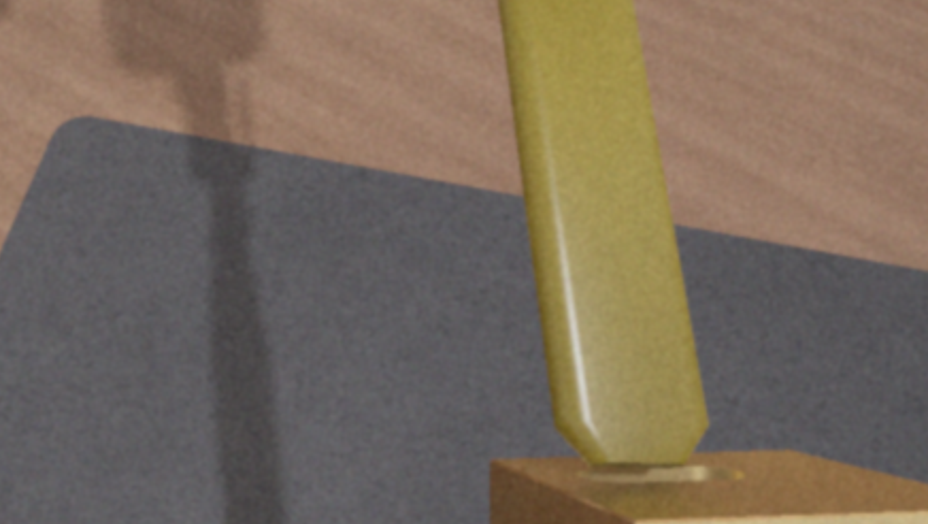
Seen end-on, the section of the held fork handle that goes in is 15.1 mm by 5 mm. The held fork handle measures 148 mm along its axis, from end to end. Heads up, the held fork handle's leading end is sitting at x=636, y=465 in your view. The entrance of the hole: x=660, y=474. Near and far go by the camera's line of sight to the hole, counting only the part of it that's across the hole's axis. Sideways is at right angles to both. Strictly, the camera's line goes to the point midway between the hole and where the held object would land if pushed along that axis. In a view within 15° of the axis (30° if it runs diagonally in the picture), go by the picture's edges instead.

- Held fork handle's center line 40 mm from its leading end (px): x=581, y=112
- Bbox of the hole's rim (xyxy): [576, 466, 746, 482]
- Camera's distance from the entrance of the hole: 13.1 cm
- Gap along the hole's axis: 1.6 mm
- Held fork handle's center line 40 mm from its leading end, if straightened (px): x=636, y=65
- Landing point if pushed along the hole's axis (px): x=636, y=480
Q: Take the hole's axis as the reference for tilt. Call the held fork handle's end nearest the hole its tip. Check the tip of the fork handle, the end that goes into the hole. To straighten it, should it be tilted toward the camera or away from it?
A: Away from it
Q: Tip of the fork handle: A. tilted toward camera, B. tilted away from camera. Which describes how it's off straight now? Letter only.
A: A
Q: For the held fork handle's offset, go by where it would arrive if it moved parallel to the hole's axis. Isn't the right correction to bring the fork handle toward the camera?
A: No
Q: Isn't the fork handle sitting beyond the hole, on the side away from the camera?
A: No
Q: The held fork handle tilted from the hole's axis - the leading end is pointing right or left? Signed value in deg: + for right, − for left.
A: 8
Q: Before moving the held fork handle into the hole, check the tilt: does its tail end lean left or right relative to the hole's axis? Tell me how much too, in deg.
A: Left, 8 deg
